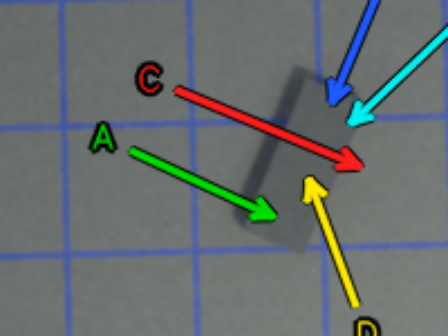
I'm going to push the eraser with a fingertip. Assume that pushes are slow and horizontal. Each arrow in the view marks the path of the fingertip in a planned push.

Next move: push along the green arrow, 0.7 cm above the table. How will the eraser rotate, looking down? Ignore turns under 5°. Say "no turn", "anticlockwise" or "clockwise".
anticlockwise

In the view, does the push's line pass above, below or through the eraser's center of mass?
Below it

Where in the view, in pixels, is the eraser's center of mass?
(304, 167)

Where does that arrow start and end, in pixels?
From (132, 151) to (272, 216)
